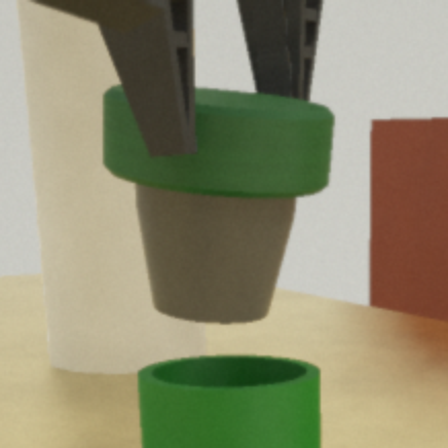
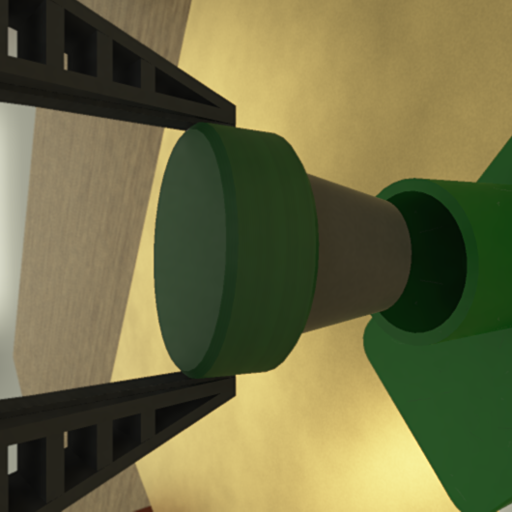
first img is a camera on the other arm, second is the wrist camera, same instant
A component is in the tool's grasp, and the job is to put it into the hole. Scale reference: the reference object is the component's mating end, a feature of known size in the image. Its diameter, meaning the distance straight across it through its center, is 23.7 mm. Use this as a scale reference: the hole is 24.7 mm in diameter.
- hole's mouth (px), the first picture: (229, 371)
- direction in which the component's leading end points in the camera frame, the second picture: [0.85, 0.03, 0.52]
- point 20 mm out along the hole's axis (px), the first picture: (225, 242)
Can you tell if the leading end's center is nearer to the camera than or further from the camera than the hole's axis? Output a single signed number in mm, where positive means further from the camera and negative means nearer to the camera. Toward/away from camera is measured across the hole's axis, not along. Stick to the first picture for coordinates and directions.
-0.5
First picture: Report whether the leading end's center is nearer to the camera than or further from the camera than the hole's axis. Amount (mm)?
nearer, 0.5 mm
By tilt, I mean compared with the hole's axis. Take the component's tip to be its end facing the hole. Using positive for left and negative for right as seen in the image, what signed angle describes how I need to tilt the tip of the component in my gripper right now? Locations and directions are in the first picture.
-4.7°
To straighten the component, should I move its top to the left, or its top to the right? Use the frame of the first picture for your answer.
Top to the left
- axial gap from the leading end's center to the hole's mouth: 10.0 mm
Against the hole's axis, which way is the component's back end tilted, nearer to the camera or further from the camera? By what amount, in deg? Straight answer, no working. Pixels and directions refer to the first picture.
nearer, 6.4 deg
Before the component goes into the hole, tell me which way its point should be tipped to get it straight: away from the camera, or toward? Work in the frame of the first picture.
Toward
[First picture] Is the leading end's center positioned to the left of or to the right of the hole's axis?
left
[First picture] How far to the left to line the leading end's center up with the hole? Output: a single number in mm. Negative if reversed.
-2.5
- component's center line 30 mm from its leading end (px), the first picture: (220, 104)
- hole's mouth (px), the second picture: (409, 262)
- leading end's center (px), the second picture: (375, 255)
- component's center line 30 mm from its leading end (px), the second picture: (190, 249)
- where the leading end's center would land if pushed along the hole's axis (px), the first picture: (213, 372)
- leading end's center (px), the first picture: (211, 308)
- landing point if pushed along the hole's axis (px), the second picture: (417, 253)
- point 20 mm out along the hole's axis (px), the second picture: (317, 268)
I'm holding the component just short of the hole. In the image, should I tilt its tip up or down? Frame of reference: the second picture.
Up
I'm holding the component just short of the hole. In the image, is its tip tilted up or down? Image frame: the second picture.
Down
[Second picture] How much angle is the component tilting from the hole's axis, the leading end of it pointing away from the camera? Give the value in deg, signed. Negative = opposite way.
-6.9
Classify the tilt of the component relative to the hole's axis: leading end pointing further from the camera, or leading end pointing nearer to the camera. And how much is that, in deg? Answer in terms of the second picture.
nearer, 6.9 deg
